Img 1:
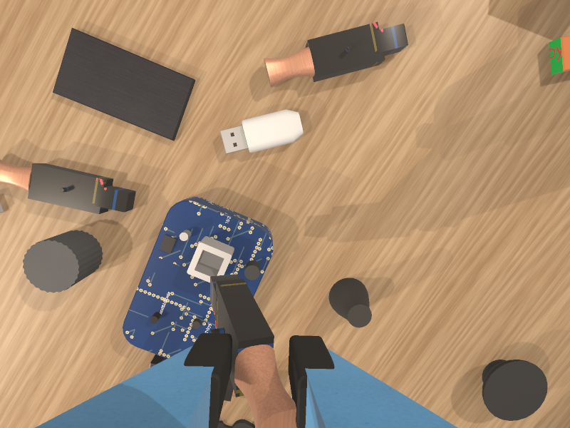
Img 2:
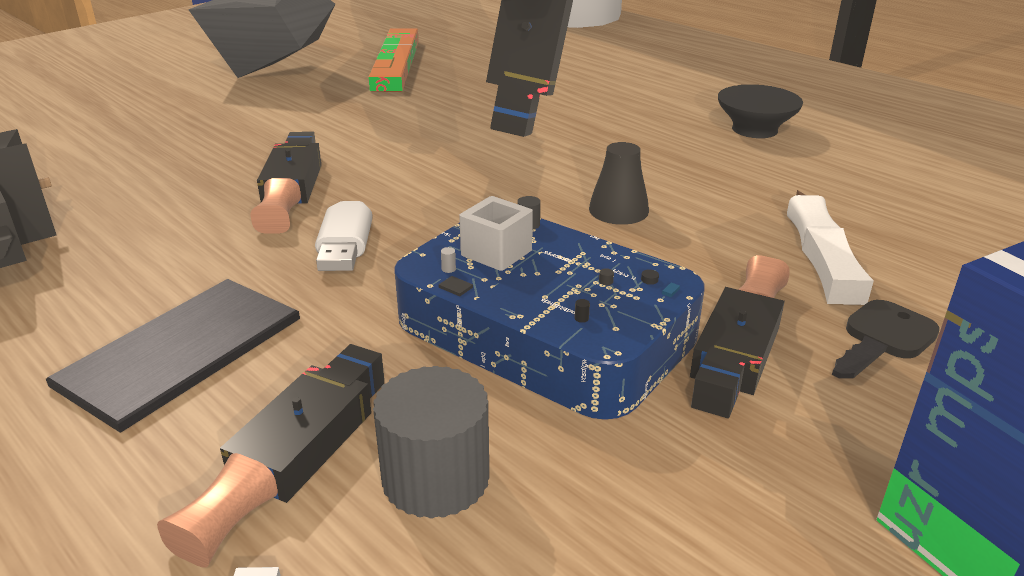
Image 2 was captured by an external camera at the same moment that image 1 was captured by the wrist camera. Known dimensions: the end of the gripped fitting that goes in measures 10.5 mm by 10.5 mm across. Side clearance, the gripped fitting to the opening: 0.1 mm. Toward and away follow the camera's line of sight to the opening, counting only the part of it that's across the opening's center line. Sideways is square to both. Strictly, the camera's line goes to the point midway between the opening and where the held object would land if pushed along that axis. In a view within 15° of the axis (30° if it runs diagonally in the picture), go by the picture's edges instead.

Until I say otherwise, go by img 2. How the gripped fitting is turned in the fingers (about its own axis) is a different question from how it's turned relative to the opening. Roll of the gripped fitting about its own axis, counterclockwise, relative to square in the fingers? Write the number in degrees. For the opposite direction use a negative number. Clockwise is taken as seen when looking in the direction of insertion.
-1
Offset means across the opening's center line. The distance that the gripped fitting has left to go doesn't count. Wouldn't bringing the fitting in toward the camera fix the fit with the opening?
Yes
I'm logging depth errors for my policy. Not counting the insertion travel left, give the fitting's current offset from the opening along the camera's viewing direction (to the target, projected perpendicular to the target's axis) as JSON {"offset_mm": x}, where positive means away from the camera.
{"offset_mm": 8}
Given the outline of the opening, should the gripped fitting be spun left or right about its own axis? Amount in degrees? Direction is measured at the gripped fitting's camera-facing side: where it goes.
left, 21°
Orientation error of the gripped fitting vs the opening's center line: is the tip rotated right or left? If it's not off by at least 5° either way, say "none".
left
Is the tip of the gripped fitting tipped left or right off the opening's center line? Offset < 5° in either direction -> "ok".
left
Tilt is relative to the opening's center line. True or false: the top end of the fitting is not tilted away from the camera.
False
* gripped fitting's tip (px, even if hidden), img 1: (222,286)
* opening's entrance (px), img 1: (209,264)
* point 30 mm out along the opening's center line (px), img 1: (195,287)
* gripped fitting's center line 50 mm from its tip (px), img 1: (256,370)
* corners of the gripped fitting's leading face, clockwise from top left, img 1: (210,276), (235,274), (234,296), (210,298)
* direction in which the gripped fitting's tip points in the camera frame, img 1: [-0.35, -0.28, 0.90]
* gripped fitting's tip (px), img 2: (511,132)
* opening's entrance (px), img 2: (496,212)
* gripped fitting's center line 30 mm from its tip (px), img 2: (532,27)
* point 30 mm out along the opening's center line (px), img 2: (495,118)
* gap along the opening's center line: 22 mm
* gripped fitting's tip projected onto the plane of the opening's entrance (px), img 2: (511,199)
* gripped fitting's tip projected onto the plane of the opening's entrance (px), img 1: (229,269)
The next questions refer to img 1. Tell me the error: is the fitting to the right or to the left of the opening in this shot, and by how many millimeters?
To the right, 9 millimeters
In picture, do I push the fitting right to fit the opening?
No
